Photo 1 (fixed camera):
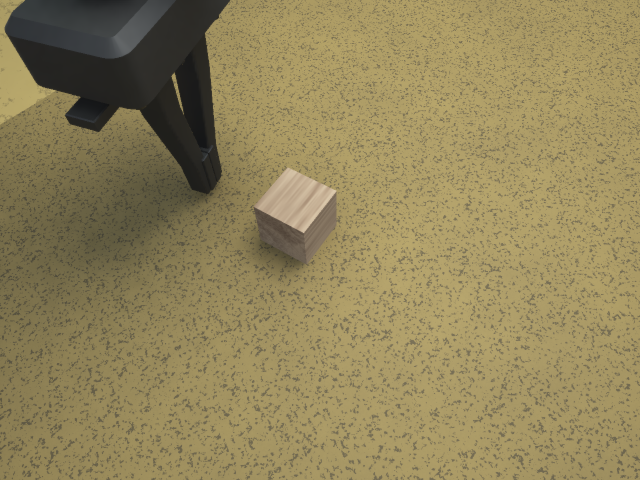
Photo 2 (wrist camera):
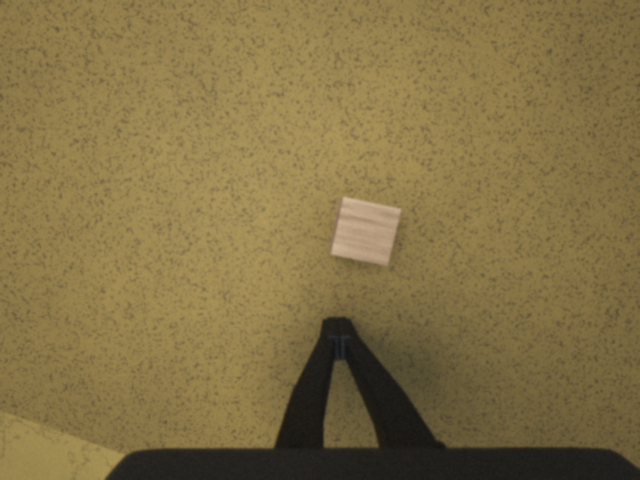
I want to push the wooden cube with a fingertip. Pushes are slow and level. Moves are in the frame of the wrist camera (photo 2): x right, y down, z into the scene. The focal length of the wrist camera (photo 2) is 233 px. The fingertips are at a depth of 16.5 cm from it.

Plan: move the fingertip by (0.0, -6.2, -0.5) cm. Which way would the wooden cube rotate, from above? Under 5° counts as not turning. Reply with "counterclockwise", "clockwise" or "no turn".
clockwise

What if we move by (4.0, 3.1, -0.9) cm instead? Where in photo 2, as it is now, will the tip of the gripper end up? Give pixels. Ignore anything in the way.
(396, 378)

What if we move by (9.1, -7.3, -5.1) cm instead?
(528, 217)

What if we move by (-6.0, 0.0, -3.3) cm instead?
(234, 348)
